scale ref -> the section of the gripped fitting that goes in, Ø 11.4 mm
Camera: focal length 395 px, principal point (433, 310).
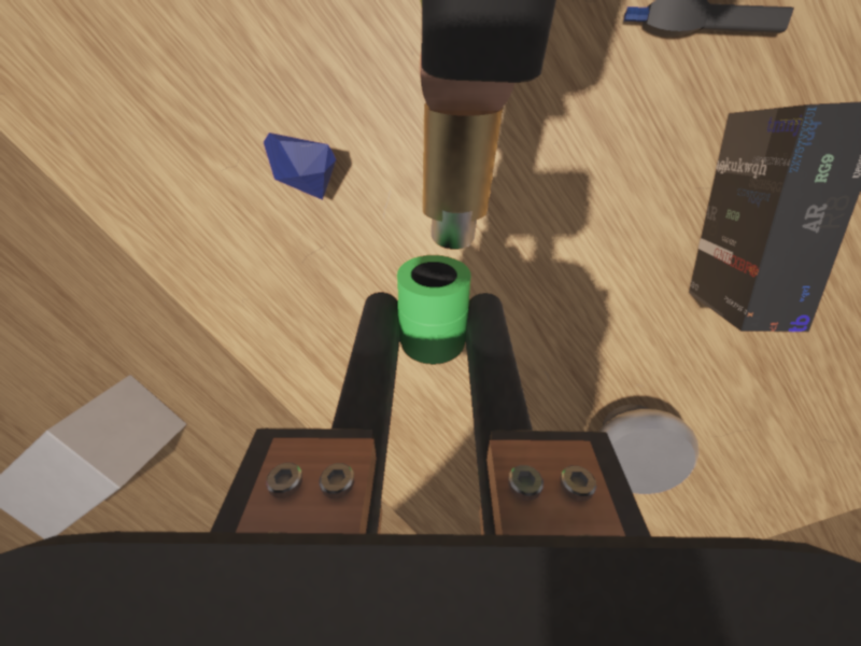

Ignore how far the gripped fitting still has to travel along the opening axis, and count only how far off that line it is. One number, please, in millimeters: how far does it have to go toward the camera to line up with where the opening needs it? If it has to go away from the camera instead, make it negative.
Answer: +8.6 mm

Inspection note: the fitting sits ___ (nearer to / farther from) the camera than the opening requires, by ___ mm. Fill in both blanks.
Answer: Farther from, 8.6 mm

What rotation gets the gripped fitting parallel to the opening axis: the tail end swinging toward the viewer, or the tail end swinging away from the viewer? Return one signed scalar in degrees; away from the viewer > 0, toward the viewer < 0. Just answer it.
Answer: 7
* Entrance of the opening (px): (433, 274)
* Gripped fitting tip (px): (452, 236)
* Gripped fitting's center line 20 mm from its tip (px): (458, 163)
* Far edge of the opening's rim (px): (434, 261)
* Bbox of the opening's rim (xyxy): [410, 261, 457, 288]
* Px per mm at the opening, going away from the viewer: 2.2
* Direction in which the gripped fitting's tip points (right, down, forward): [-0.03, 0.68, 0.73]

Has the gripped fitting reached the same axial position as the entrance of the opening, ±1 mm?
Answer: No
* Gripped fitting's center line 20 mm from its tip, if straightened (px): (456, 158)
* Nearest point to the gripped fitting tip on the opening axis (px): (434, 253)
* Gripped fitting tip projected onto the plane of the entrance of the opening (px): (451, 256)
